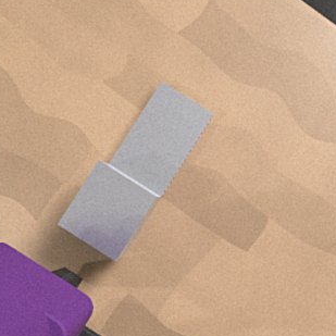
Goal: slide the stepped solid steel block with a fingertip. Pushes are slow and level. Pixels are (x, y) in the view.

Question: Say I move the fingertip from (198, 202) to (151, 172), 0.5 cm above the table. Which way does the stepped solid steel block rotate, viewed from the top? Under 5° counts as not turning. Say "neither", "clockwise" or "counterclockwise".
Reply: counterclockwise
